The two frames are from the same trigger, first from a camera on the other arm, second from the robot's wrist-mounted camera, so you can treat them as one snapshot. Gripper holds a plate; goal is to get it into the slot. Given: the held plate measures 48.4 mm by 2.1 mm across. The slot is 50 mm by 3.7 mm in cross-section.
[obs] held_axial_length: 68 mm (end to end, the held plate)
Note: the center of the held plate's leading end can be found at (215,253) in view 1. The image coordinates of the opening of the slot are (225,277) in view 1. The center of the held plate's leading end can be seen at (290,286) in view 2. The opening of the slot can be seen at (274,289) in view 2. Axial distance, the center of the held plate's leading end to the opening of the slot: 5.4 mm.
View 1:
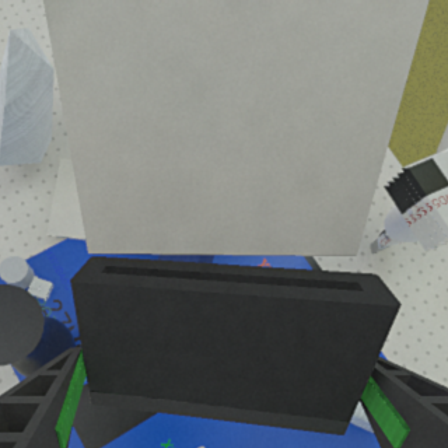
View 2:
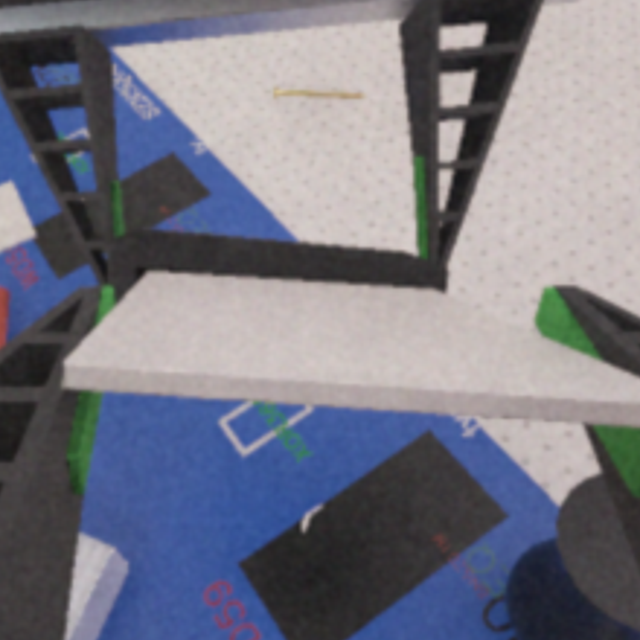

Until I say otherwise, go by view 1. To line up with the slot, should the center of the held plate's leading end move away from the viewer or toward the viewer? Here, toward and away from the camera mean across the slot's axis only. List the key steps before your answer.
Leading end at (215,253), slot at (225,277)
Gap along the axis ≈ 5.4 mm
Pushed straight in, it lands at (213,279)
Its miss has a component of 3.3 px toward the viewer
Scale that way ≈ 2.19 px/mm
Offset = 3.3 / 2.19 = 1.5 mm
Answer: Away

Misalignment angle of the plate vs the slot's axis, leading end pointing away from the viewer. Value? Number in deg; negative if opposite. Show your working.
Leading end at (215,253)
30 mm back along its center line: (223,42)
If it were straight, that would be at (233,42)
The difference has a component of 0.4 px toward the viewer
At about 0.91 px/mm, that's 0.4 / 0.91 = 0.4 mm
Its back end leans asin(0.4 / 30) = 1° that way, so its leading end points away from the viewer
Answer: 1

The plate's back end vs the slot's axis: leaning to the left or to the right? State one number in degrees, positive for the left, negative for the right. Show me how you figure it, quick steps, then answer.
Leading end at (215,253)
30 mm back along its center line: (223,42)
If it were straight, that would be at (233,42)
The difference has a component of 9.7 px to the left
At about 7.42 px/mm, that's 9.7 / 7.42 = 1.3 mm
Its back end leans asin(1.3 / 30) = 2° that way, so its leading end points to the right
Answer: 2

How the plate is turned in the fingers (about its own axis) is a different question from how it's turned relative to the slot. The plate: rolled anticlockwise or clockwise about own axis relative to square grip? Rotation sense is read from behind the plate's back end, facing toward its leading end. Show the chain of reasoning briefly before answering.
Across its leading end, its midline runs from (90,252) to (354,254)
Square in the fingers, that would run from (87,255) to (351,251)
So it's rolled about 4° clockwise
Answer: Clockwise

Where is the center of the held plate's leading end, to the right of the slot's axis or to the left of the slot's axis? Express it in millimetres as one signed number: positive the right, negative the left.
-2.4

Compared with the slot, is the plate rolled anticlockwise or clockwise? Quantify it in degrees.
Anticlockwise, 1°
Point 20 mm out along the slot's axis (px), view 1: (237,165)
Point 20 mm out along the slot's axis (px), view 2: (278,308)
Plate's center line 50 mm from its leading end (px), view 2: (339,347)
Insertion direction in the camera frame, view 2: [0.07, -0.10, 0.99]
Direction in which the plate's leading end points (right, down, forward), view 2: [0.02, -0.09, 1.00]
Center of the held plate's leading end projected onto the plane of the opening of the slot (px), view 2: (289,282)
